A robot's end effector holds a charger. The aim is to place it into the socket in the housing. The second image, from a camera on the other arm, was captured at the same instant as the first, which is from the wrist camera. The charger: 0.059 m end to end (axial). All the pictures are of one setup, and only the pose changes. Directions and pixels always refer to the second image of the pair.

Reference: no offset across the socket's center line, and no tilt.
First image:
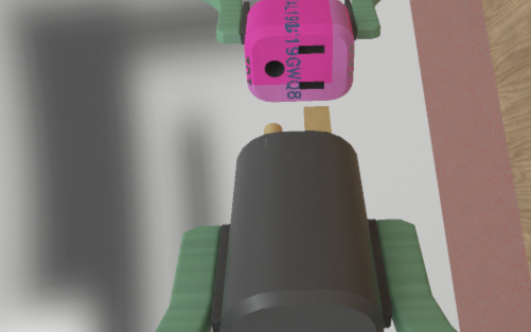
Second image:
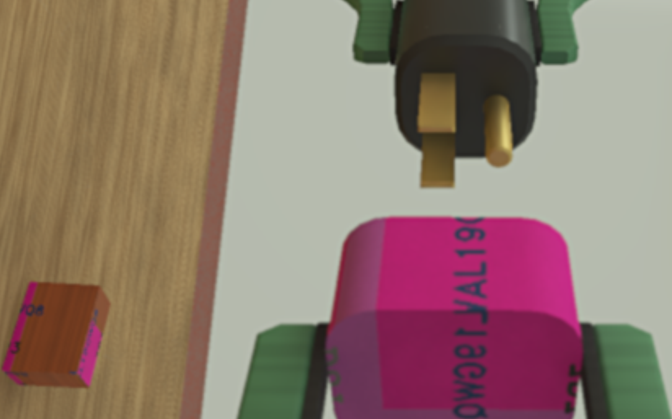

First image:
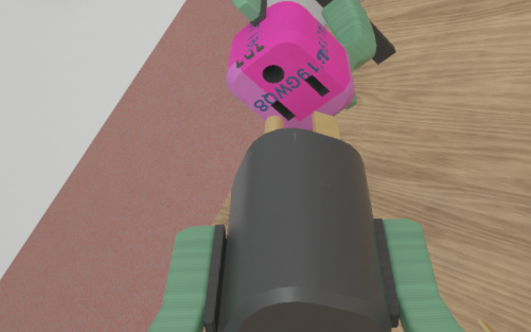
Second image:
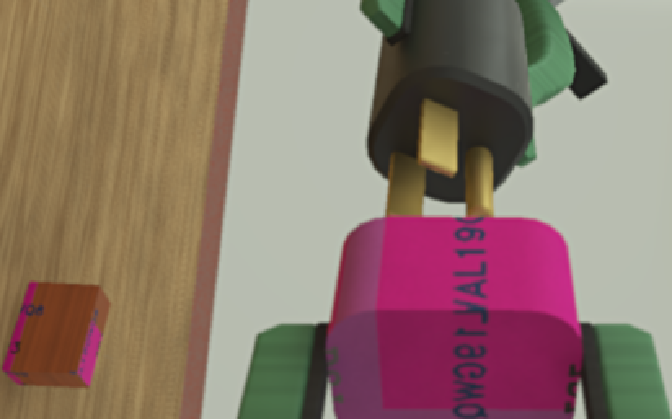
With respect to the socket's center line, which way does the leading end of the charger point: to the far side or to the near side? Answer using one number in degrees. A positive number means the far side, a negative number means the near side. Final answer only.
0
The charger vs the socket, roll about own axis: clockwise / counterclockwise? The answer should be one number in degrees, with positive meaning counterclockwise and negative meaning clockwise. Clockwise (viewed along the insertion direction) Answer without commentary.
27
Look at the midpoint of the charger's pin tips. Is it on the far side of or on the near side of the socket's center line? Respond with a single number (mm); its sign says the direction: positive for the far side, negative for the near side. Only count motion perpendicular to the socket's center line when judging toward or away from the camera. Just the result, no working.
-0.1
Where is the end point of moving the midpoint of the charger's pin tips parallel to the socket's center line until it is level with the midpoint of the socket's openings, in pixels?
[446, 273]
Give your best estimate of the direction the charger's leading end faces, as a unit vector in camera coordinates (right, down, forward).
[-0.01, 0.56, -0.83]

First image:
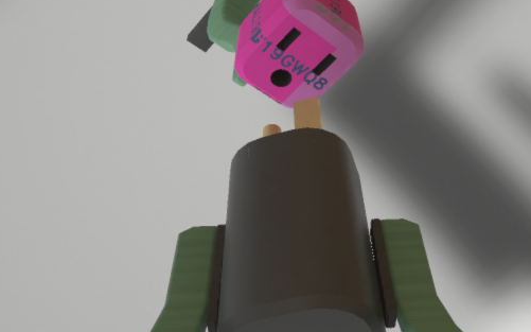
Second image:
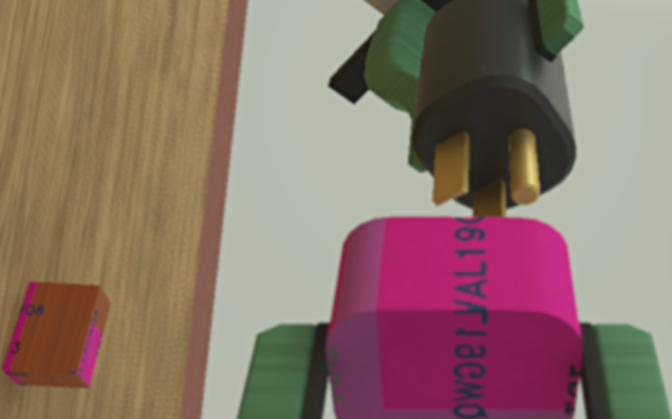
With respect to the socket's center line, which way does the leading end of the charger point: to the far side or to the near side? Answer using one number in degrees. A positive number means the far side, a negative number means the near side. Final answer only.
-2
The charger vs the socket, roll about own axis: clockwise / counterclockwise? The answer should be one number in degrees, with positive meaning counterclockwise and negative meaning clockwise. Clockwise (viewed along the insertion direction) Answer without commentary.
-33
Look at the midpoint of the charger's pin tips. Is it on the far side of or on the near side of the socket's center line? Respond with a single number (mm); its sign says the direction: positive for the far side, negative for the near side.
3.7
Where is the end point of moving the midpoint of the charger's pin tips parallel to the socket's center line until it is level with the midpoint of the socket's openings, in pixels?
[499, 291]
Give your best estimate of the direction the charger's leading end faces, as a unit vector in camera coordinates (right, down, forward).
[-0.03, 0.52, -0.85]

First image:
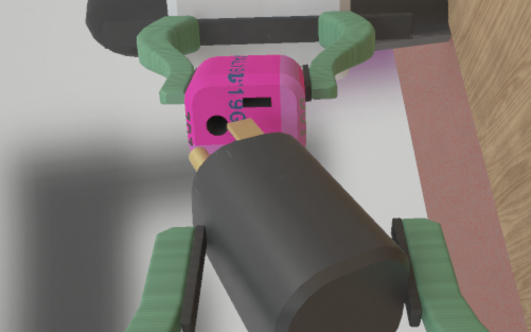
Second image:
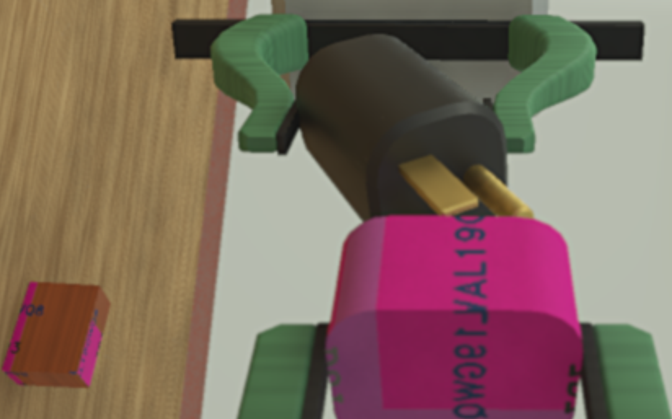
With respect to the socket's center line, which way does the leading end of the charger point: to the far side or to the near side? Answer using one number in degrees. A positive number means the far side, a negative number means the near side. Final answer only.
-9
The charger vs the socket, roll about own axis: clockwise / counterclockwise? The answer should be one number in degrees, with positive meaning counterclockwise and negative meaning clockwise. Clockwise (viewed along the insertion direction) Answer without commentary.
-2
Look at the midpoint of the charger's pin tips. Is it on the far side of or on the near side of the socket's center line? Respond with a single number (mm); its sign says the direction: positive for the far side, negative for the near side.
1.7
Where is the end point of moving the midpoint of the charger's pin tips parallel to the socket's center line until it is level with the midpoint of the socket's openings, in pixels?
[494, 281]
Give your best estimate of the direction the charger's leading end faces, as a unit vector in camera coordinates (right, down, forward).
[0.45, 0.36, -0.81]

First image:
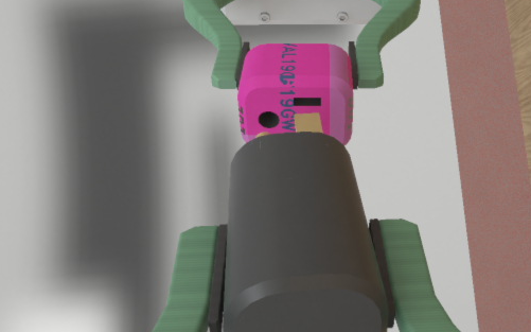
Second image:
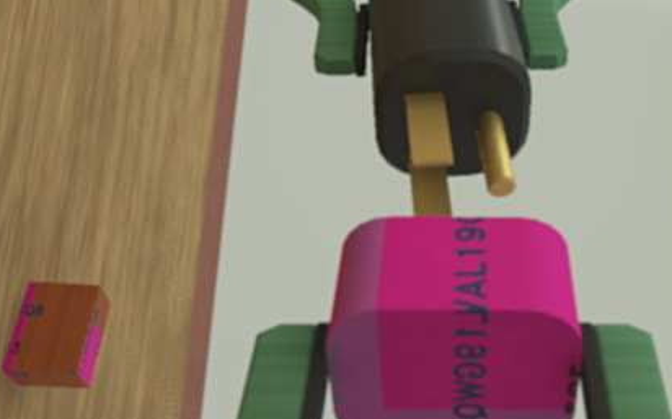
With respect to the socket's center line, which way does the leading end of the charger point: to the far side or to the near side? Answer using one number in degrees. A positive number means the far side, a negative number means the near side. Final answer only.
5
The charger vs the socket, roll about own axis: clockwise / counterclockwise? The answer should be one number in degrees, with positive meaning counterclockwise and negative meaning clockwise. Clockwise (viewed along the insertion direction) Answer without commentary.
0
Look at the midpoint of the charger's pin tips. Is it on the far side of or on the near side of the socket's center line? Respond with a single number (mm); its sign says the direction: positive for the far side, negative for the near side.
-4.9
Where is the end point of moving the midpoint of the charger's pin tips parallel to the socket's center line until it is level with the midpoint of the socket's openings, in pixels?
[465, 250]
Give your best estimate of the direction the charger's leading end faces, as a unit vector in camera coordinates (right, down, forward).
[0.10, 0.62, -0.78]

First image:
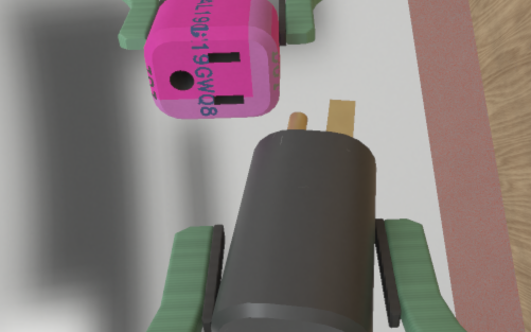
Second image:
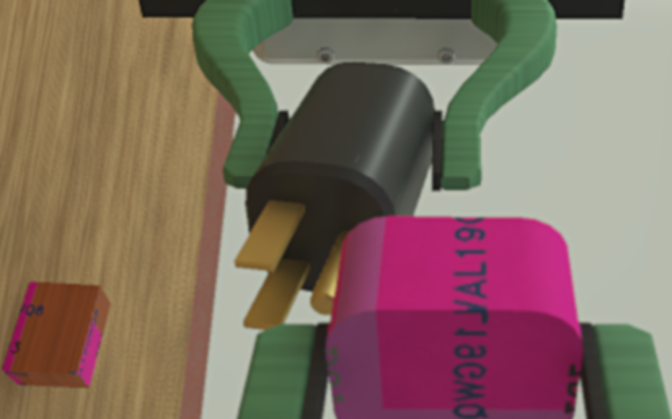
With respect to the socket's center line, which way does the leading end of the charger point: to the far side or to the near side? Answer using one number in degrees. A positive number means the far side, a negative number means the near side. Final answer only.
-4
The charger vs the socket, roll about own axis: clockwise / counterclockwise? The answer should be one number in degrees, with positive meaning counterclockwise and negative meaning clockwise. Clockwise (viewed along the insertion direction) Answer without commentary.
0
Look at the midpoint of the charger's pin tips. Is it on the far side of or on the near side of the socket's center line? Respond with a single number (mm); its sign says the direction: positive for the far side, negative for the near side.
14.0
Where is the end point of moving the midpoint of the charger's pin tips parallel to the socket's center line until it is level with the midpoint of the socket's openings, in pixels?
[283, 320]
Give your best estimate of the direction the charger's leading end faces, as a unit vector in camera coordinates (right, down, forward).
[-0.16, 0.47, -0.87]
